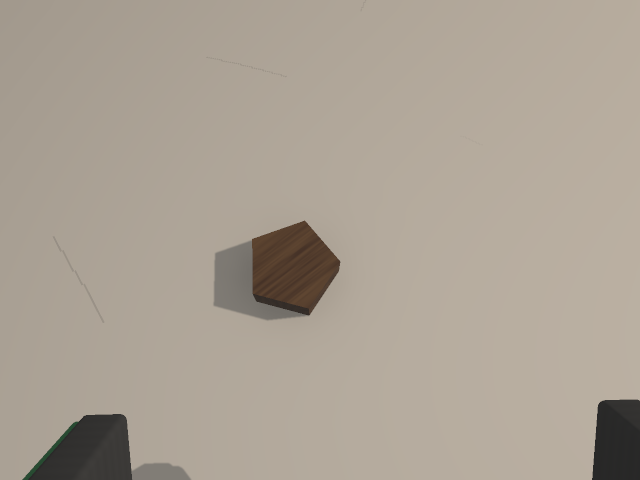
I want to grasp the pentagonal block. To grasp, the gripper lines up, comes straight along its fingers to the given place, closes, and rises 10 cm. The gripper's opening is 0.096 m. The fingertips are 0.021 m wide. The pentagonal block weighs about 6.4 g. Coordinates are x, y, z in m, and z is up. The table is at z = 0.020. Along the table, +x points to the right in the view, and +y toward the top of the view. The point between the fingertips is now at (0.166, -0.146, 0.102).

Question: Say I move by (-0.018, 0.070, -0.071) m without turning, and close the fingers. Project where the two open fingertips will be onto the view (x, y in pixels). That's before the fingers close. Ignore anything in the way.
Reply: (172, 255) and (418, 250)

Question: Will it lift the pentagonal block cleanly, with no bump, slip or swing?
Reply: Yes
